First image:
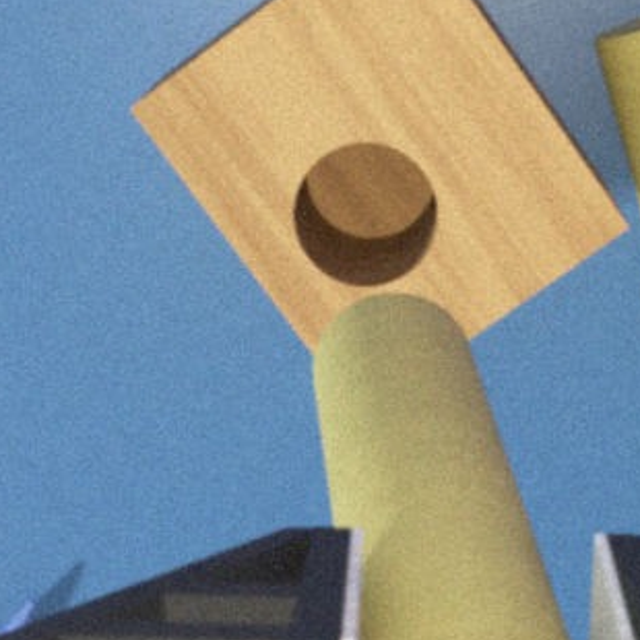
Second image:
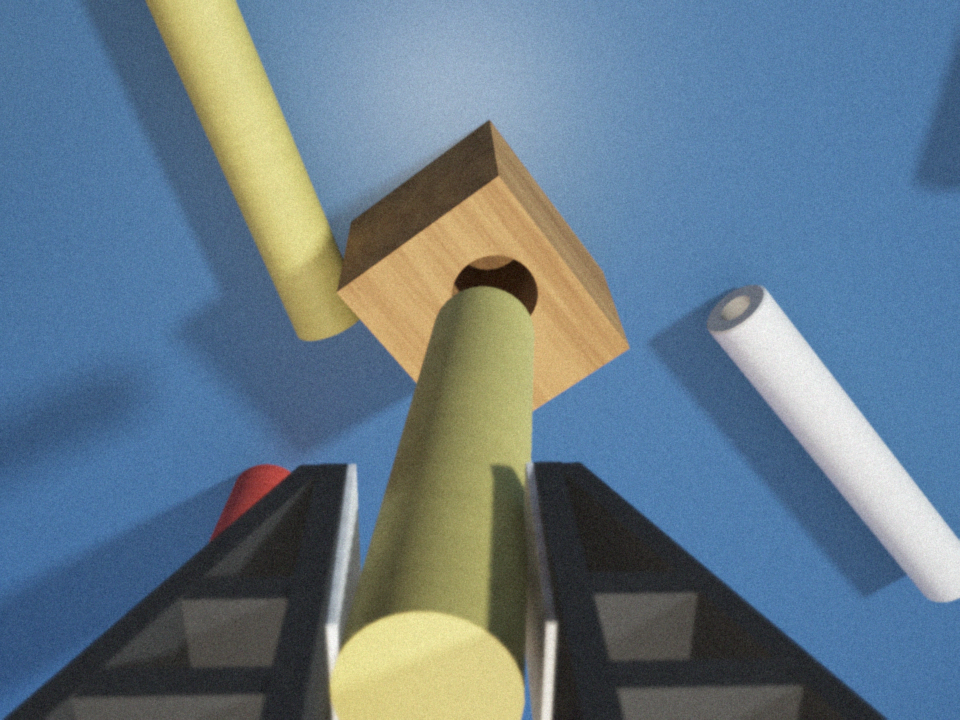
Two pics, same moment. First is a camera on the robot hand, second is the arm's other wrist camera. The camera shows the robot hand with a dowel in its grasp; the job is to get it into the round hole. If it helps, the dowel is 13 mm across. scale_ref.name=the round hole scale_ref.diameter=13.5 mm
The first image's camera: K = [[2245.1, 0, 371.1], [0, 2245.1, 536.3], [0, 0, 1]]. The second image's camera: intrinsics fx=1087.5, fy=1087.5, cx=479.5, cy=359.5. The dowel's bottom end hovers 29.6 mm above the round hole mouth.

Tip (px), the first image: (392, 368)
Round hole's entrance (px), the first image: (365, 215)
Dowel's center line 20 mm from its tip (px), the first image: (414, 460)
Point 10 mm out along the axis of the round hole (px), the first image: (363, 233)
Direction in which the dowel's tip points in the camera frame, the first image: [-0.07, -0.40, 0.91]
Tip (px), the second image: (483, 335)
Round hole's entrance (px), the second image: (494, 295)
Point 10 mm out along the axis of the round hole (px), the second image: (498, 323)
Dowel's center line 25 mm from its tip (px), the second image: (471, 413)
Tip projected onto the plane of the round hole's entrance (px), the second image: (476, 249)
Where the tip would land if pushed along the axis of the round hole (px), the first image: (395, 296)
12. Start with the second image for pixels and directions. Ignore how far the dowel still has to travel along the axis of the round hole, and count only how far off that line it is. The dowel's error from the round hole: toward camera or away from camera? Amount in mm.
Toward camera, 7.9 mm.
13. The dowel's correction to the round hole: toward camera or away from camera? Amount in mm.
Away from camera, 7.9 mm.
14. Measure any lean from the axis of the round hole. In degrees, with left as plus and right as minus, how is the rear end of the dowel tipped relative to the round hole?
+4.6°
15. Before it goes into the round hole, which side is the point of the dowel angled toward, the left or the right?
It's angled toward the right.
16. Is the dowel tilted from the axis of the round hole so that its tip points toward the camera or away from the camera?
Away
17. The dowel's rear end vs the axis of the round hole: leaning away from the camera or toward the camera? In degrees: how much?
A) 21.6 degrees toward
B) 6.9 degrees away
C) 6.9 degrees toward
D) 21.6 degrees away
C
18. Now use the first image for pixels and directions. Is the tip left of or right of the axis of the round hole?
Right
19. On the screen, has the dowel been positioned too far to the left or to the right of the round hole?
It has been positioned too far to the right.
